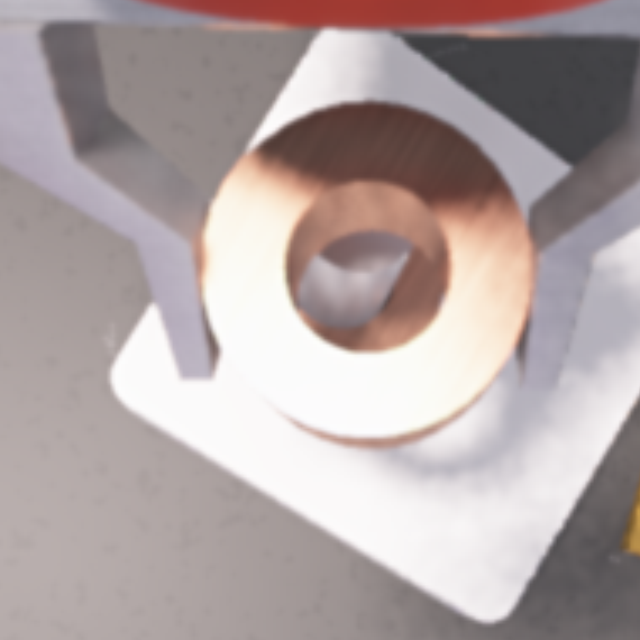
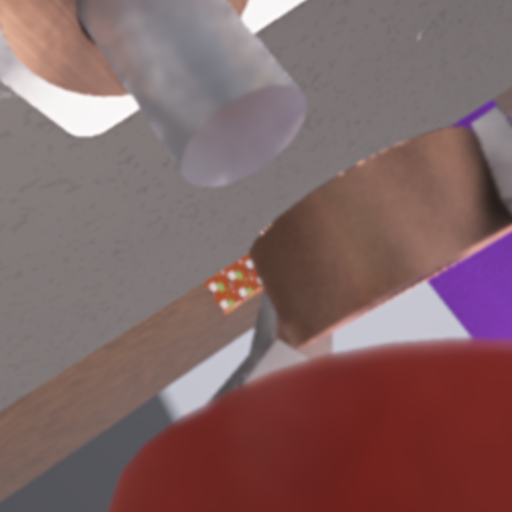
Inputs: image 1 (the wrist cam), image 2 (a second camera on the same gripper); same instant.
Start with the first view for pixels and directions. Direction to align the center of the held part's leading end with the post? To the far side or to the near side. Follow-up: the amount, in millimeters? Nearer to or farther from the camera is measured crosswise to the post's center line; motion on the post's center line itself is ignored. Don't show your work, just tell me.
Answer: far side, 18.8 mm
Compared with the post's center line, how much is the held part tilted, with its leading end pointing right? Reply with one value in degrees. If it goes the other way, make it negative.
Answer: 8.7
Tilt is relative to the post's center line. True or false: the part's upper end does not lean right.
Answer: true
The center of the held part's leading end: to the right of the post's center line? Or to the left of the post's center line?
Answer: right
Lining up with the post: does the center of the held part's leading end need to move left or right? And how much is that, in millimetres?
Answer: left, 7.1 mm
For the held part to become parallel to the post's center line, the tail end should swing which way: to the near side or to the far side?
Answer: far side
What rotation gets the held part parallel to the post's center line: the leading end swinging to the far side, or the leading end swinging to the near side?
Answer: near side
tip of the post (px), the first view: [358, 207]
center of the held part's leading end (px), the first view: [371, 306]
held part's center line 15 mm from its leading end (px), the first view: [368, 274]
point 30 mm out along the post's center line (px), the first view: [384, 117]
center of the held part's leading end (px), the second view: [362, 199]
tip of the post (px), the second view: [247, 139]
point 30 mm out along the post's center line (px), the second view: [367, 301]
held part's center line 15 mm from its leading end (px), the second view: [405, 274]
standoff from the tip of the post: 13.3 mm
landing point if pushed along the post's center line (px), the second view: [319, 145]
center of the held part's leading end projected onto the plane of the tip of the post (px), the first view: [361, 328]
